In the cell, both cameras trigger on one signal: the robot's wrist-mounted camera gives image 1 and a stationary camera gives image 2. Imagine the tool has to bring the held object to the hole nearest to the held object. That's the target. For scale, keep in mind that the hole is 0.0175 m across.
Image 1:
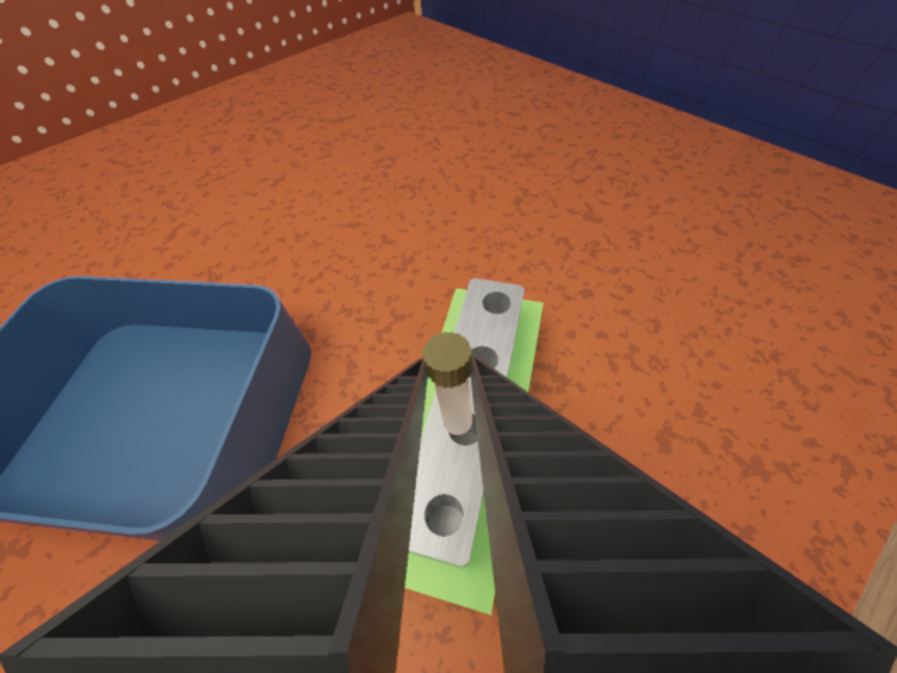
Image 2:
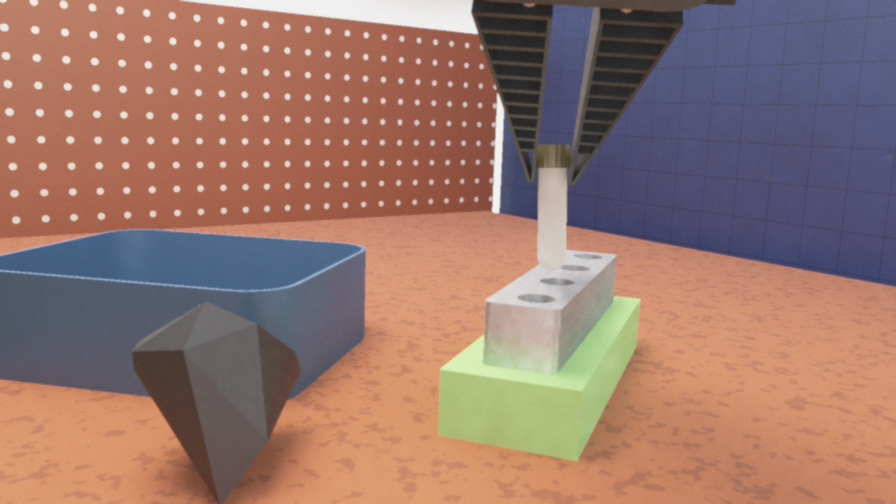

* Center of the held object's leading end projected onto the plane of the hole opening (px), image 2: (550, 281)
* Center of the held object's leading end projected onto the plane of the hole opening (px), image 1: (458, 430)
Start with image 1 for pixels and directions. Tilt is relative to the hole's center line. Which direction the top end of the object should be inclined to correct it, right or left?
It should be inclined to the right.
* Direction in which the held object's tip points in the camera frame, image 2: [0.00, 0.99, 0.10]
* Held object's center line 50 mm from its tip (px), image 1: (449, 369)
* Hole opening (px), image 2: (557, 281)
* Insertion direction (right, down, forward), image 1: [0.05, 0.54, 0.84]
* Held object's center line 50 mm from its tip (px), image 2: (552, 169)
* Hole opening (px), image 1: (465, 428)
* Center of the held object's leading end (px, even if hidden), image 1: (458, 425)
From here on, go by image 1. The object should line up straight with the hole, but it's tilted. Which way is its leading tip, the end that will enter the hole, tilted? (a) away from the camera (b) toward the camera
b
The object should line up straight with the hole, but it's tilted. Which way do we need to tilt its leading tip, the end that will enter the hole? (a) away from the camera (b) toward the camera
a
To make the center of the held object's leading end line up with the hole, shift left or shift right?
Right
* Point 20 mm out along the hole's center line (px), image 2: (559, 242)
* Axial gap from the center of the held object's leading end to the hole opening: 5.8 mm
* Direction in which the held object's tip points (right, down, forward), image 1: [0.09, 0.59, 0.80]
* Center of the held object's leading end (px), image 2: (551, 270)
